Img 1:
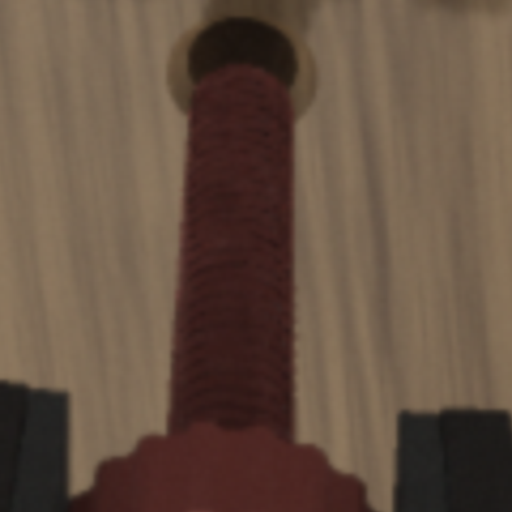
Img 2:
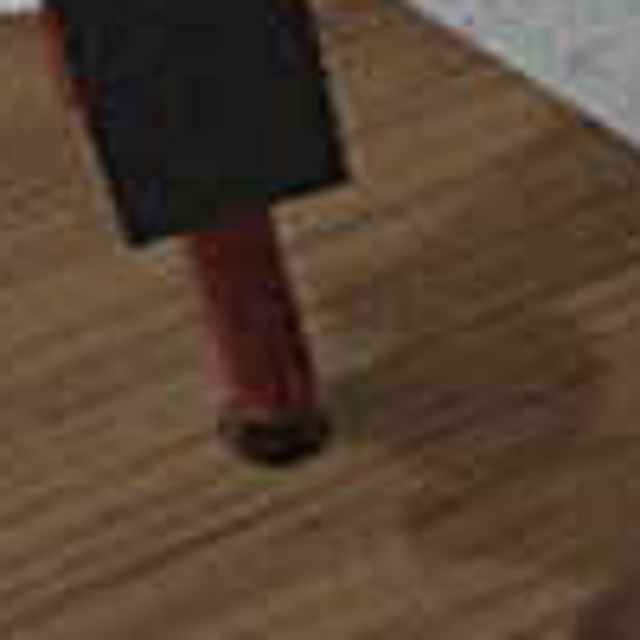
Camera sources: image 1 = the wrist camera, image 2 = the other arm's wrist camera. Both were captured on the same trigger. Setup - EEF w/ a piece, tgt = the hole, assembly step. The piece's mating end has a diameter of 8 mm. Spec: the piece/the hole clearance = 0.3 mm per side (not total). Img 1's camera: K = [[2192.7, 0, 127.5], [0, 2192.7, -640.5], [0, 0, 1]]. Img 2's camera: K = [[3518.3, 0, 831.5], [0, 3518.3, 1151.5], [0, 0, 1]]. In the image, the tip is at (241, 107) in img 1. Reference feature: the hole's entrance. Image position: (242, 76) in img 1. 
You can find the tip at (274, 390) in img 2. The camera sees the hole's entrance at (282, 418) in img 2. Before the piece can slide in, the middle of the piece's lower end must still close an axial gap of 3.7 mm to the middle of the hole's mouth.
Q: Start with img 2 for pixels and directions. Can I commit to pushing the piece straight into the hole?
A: Yes. It's lined up and straight, so slide it straight in.
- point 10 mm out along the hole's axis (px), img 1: (239, 164)
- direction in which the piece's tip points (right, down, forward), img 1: [0.07, -0.32, 0.95]
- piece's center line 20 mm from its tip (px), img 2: (228, 232)
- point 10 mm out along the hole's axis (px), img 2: (260, 343)
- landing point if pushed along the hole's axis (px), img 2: (282, 418)
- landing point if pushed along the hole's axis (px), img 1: (242, 76)
